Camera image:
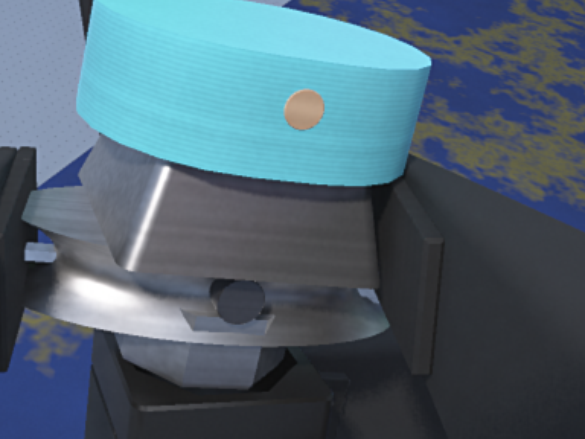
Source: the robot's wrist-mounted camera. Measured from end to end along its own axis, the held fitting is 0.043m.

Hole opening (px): (208, 348)
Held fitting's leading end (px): (193, 344)
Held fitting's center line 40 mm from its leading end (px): (257, 48)
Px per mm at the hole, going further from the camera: 3.7
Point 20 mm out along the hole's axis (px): (225, 207)
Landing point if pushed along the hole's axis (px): (192, 354)
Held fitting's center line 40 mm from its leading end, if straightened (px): (228, 45)
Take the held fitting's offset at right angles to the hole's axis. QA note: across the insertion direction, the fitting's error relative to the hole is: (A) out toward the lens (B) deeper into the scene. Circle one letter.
A
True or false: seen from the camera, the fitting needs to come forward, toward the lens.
False
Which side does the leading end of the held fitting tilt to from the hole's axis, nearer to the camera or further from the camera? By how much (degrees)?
Nearer, 1°
